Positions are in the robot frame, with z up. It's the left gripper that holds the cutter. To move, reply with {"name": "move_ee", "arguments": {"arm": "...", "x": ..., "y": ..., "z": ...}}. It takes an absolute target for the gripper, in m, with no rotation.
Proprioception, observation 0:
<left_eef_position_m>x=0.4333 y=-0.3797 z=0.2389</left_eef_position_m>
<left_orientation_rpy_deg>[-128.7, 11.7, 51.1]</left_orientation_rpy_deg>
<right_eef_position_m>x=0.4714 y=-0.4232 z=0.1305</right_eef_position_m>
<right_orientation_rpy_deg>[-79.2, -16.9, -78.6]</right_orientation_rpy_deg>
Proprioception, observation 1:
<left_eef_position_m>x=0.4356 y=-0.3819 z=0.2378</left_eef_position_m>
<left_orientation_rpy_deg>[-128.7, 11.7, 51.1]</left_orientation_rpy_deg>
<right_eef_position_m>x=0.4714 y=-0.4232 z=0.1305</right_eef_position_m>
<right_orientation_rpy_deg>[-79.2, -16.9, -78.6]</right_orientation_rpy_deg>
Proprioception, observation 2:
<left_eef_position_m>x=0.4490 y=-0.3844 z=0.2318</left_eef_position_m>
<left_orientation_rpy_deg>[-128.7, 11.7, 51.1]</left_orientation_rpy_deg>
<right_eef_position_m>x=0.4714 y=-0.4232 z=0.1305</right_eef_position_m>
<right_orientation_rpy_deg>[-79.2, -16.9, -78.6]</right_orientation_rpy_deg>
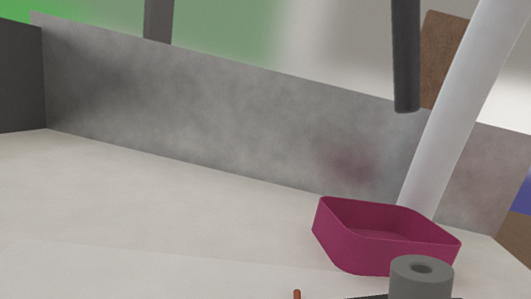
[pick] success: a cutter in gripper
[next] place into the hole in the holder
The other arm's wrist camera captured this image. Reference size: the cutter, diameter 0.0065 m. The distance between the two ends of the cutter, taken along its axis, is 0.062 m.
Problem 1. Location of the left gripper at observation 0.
x=0.4333 y=-0.3797 z=0.2389
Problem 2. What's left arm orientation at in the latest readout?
[-128.7, 11.7, 51.1]
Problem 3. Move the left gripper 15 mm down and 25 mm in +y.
{"name": "move_ee", "arguments": {"arm": "left", "x": 0.4490, "y": -0.3594, "z": 0.2168}}
